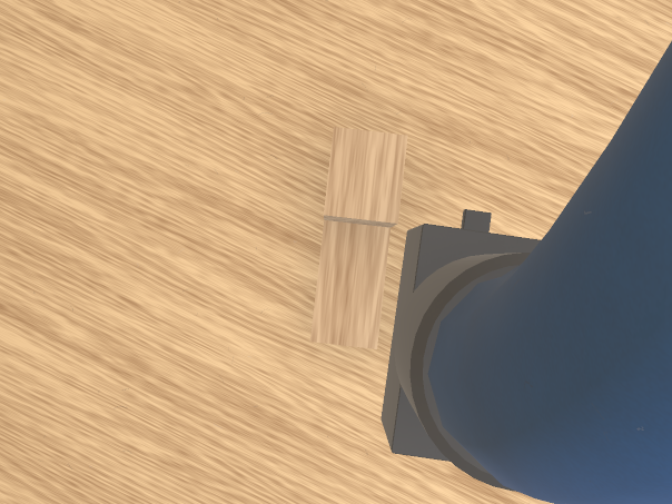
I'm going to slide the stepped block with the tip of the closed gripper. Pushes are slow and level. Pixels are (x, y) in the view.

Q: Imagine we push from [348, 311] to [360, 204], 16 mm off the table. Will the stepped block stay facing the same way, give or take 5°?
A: Yes.
